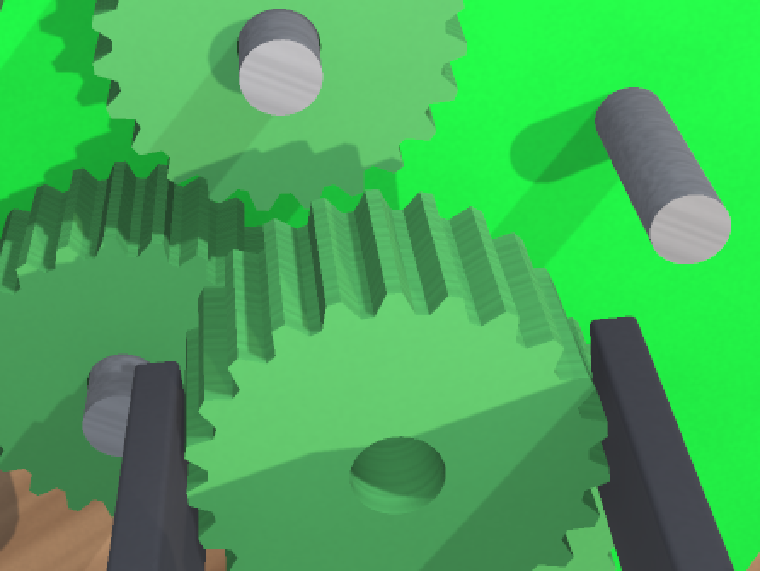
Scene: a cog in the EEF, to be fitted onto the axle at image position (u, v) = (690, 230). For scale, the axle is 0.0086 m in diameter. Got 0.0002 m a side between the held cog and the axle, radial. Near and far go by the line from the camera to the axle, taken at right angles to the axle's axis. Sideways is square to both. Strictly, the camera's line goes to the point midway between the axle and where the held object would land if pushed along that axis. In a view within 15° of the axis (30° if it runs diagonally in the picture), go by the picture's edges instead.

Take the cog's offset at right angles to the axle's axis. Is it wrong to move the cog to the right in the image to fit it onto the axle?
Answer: No

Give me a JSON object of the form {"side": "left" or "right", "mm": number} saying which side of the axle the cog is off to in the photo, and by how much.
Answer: {"side": "left", "mm": 35.6}
